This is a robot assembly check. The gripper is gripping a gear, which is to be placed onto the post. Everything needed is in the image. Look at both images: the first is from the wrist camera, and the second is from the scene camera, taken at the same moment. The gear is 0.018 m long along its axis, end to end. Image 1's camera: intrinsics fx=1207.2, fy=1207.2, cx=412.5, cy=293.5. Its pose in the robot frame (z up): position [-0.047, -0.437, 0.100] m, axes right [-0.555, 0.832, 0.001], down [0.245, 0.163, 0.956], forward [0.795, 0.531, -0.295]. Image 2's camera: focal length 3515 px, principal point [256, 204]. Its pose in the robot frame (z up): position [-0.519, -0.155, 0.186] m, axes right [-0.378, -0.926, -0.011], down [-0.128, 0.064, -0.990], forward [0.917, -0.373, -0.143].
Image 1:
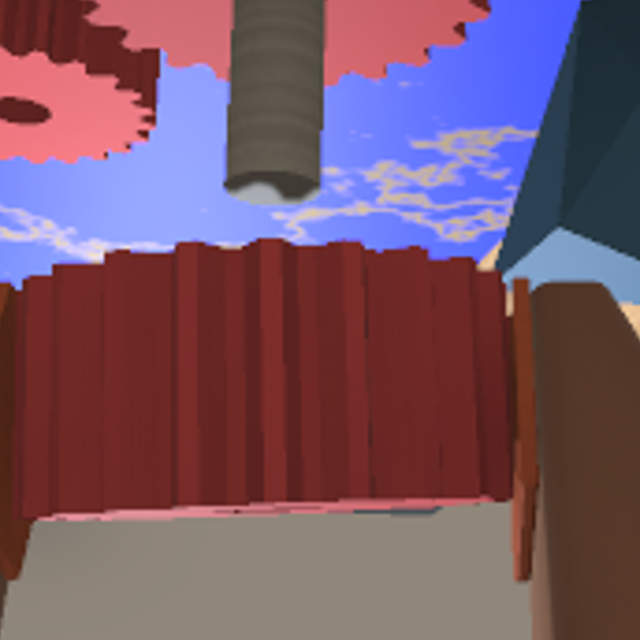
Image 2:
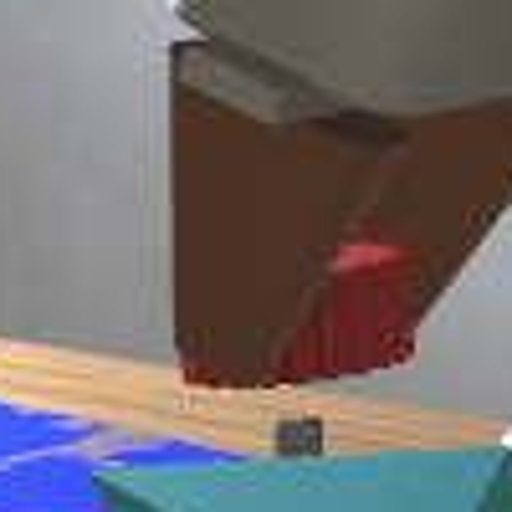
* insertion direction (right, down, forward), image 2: [0.01, 0.99, 0.14]

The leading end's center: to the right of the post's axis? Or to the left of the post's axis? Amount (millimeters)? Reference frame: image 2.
right, 0.3 mm

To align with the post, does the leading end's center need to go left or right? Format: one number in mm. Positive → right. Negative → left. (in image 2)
-0.3
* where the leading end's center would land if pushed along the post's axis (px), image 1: [271, 187]
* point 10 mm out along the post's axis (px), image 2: [297, 366]
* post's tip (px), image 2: [297, 421]

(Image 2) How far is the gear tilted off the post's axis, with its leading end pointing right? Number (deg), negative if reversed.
+6

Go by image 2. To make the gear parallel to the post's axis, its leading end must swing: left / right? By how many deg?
left, 6 deg
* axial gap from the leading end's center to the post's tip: 10.1 mm
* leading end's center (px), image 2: [298, 365]
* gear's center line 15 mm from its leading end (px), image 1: [271, 469]
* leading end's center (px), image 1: [268, 295]
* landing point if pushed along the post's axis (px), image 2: [299, 421]
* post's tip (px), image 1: [272, 189]
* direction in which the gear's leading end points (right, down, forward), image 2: [0.12, 0.99, 0.12]
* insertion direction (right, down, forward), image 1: [0.00, -0.96, 0.29]
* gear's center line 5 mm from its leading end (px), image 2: [295, 338]
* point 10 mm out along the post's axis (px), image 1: [269, 295]
